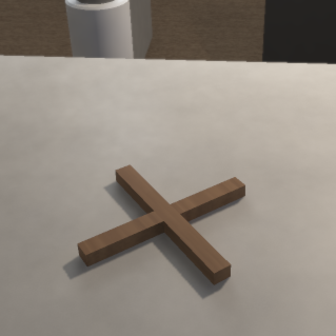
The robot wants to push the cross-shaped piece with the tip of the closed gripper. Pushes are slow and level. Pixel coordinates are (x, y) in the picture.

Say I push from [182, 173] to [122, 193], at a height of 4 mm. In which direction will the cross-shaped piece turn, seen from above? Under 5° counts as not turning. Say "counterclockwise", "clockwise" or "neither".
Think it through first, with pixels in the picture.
In the picture, it goes mostly left.
The center of mass is at [167, 218].
The push's line passes above the center of mass.
Pushing left, above the center of mass, turns it counterclockwise.
Answer: counterclockwise
